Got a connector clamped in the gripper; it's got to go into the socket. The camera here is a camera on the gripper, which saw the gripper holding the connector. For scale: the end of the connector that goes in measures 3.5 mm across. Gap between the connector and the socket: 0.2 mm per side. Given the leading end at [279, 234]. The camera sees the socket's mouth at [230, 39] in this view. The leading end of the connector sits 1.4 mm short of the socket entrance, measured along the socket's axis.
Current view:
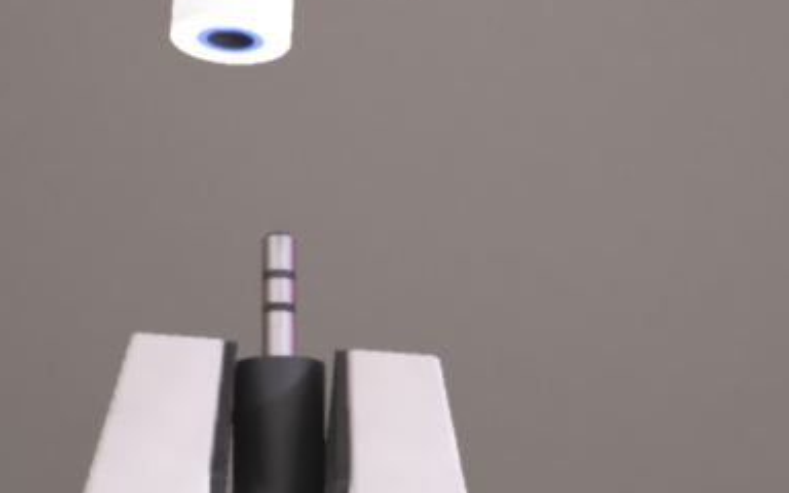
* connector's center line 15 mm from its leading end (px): [278, 374]
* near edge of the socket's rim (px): [230, 29]
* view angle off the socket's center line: 67.0 deg
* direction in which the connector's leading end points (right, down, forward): [-0.01, -0.98, 0.22]
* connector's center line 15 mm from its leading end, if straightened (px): [272, 374]
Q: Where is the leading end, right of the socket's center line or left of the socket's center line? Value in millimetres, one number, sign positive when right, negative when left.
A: +5.2
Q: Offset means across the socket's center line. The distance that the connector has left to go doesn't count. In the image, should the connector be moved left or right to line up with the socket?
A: Left
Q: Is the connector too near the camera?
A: No
